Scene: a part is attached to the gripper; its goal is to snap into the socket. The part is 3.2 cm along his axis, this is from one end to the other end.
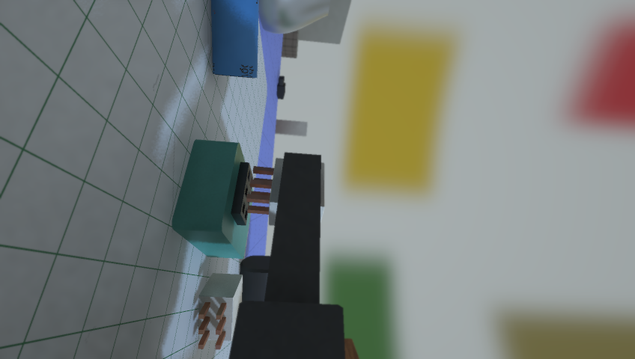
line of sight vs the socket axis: 80.0°
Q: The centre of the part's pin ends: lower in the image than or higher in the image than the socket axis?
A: higher
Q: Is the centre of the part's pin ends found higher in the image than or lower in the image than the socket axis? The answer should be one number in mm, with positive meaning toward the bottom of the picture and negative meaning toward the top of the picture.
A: -2.6
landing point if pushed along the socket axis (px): [245, 188]
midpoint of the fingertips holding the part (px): [300, 185]
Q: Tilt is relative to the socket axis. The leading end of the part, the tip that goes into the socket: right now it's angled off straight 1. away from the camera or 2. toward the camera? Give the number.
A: 2
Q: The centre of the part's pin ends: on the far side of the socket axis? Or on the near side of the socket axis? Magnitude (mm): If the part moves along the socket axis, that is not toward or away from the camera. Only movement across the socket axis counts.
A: Unclear from this view: somewhere between 9.0 mm to the near side and 2.0 mm to the far side. I'd look again from closer, or from another side.
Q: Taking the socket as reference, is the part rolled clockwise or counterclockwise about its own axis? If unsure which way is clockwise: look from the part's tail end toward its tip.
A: clockwise
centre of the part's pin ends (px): [250, 189]
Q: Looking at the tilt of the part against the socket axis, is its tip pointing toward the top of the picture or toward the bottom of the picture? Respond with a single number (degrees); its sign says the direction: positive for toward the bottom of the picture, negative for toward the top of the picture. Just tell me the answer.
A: -1.2
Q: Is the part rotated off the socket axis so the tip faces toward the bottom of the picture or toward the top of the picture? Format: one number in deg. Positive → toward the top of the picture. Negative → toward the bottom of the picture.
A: 1.2
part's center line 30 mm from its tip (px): [317, 195]
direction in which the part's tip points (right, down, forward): [-0.99, -0.10, -0.10]
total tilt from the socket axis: 2.5°
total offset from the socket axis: 7.0 mm
